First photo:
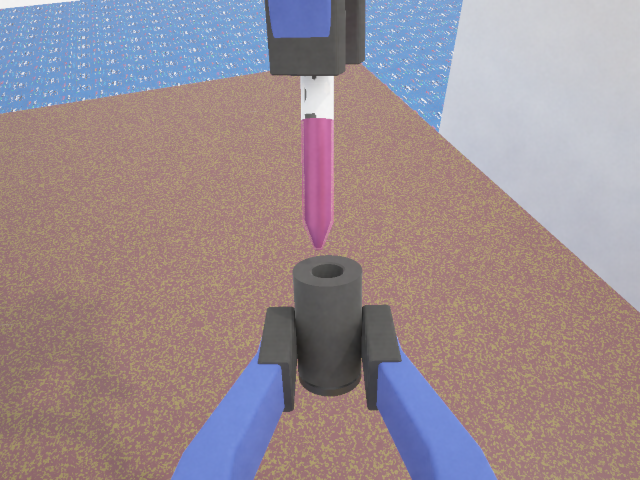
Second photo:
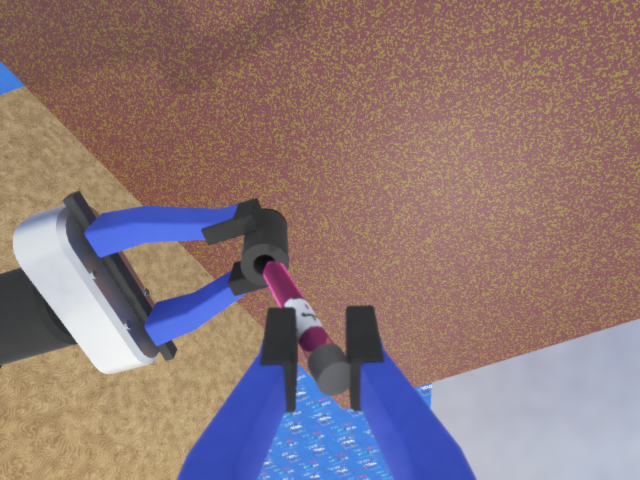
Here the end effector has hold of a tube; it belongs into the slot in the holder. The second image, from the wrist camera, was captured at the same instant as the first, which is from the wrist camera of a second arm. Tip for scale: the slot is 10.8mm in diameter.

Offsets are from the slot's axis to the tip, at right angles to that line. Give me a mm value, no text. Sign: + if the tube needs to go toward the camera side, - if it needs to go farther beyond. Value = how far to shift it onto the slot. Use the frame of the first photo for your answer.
3.7

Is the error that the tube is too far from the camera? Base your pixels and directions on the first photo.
Yes

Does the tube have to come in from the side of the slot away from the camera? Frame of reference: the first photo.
Yes

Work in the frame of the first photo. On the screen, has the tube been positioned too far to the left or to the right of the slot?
It has been positioned too far to the left.

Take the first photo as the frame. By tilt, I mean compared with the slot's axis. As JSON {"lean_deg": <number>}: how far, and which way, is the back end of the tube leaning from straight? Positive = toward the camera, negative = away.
{"lean_deg": -15}

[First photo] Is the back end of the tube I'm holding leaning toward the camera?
No.
